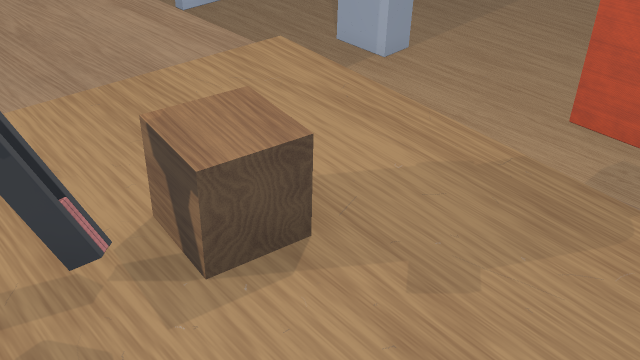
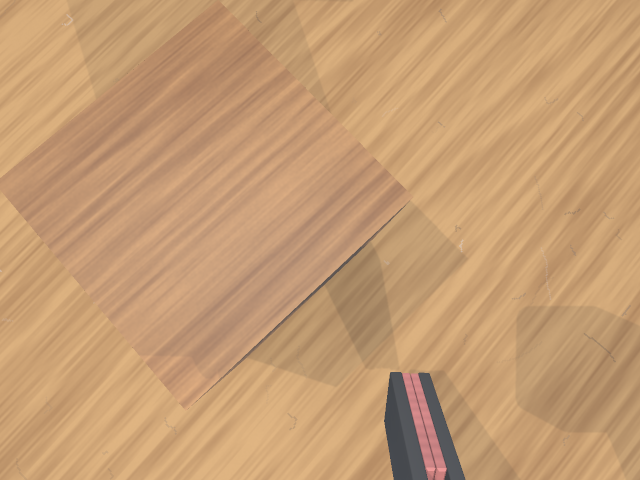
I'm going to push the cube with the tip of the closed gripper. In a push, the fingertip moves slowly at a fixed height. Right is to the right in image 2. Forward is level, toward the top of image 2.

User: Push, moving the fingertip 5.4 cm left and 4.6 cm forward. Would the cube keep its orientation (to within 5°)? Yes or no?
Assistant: No
